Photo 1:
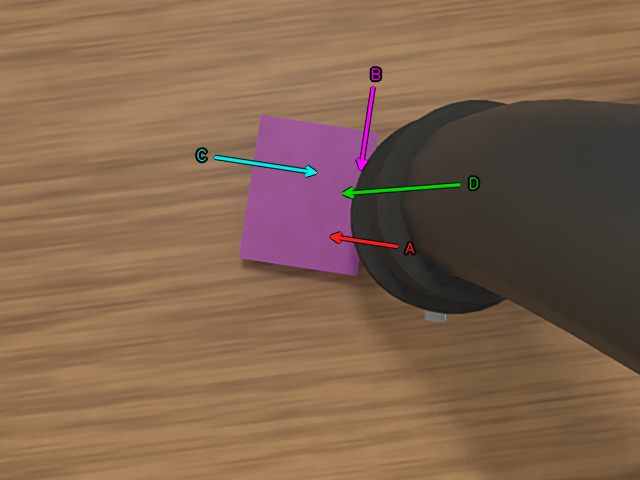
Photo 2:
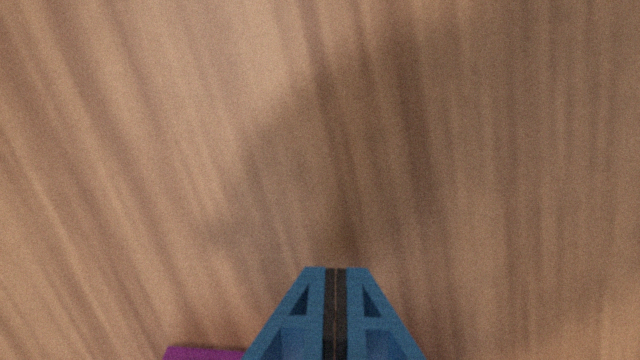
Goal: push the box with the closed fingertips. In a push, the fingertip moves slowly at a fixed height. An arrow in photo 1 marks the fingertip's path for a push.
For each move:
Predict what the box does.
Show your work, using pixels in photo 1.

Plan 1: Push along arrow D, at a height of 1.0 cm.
Center of mass: [309, 197]
Path: [459, 184] to [344, 193]
Looking along the push, its line passes 0.1 cm right of the center of mass.
That leaves almost no lever to turn it.
Answer: It slides along with almost no turn.
